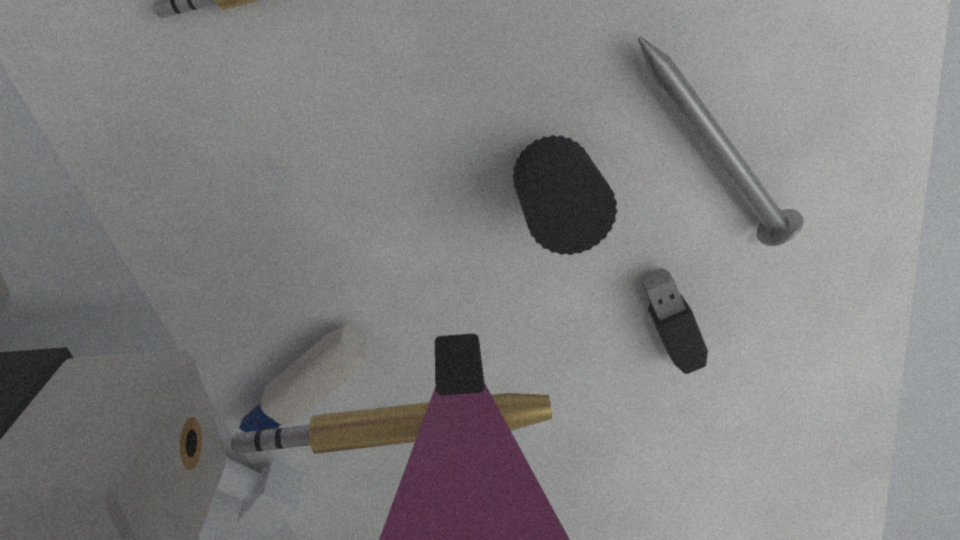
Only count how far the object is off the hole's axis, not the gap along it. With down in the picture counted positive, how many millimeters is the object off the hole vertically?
0.7 mm
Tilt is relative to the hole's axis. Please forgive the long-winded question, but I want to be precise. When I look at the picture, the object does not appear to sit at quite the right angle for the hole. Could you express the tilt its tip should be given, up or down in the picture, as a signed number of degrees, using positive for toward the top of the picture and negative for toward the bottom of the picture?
+2°
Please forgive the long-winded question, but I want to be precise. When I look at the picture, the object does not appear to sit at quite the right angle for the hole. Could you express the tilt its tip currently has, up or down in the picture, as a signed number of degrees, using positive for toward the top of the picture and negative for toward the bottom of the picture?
-2°
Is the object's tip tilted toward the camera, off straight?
No.
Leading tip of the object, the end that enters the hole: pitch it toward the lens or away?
Toward the lens
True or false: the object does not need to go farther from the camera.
True
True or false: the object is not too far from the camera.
False
